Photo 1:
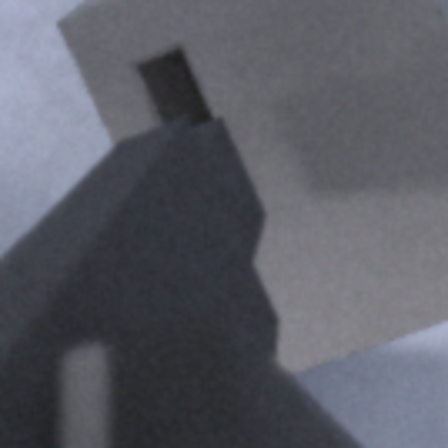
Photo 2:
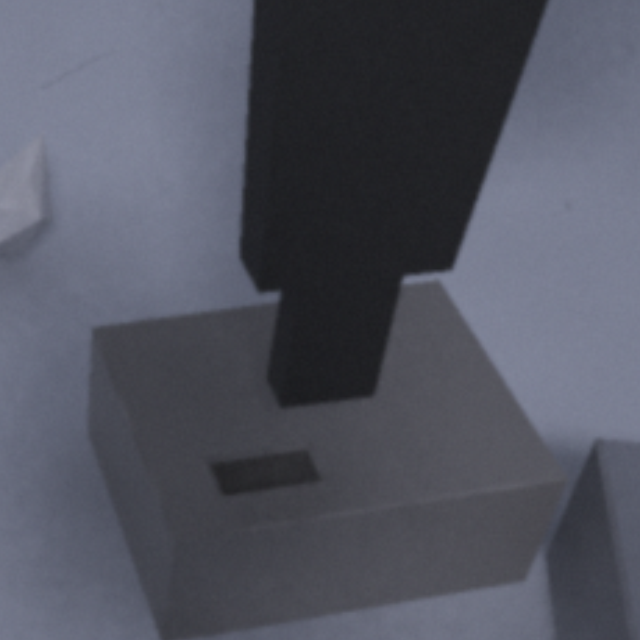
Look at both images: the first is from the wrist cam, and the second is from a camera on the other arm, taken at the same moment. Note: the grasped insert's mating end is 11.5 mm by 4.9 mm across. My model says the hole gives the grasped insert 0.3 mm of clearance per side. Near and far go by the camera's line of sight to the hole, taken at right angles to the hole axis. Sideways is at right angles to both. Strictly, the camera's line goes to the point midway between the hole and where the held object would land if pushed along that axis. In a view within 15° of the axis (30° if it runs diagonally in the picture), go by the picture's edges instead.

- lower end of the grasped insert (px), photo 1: [223, 172]
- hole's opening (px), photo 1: [180, 107]
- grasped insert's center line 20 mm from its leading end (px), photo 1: [194, 246]
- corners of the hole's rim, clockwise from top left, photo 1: [134, 66], [179, 48], [225, 148], [180, 165]
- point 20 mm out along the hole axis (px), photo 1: [137, 167]
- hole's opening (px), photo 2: [266, 468]
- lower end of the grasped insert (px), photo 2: [319, 390]
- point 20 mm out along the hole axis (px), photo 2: [291, 331]
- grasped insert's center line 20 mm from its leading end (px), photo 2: [350, 237]
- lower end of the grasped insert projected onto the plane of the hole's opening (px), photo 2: [309, 439]
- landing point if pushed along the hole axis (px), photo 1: [235, 149]

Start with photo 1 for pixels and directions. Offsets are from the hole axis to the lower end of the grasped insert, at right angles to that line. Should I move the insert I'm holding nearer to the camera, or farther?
I should move it nearer.

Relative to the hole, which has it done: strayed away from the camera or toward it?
away

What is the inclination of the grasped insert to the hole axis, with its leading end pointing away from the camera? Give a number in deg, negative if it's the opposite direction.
1

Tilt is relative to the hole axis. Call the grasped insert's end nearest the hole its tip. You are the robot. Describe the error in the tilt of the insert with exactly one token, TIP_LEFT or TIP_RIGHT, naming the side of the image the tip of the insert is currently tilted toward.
TIP_LEFT

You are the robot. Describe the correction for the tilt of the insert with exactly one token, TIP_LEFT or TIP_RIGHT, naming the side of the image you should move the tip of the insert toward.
TIP_RIGHT

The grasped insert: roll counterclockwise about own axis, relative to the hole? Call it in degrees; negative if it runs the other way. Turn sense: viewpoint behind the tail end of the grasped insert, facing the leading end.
-1
